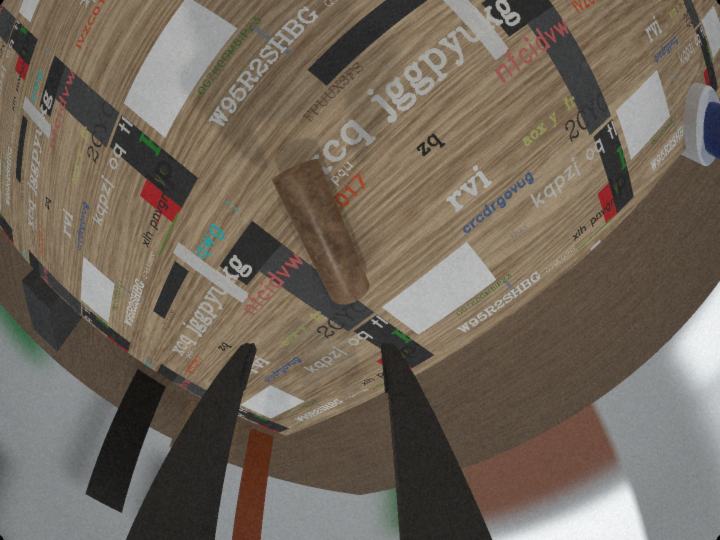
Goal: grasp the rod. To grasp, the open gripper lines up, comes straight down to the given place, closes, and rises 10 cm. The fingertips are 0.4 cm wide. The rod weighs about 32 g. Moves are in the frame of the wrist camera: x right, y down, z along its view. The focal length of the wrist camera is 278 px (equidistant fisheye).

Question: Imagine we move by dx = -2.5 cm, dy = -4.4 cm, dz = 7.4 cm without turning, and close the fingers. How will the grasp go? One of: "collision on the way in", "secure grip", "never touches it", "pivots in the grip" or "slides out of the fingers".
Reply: collision on the way in
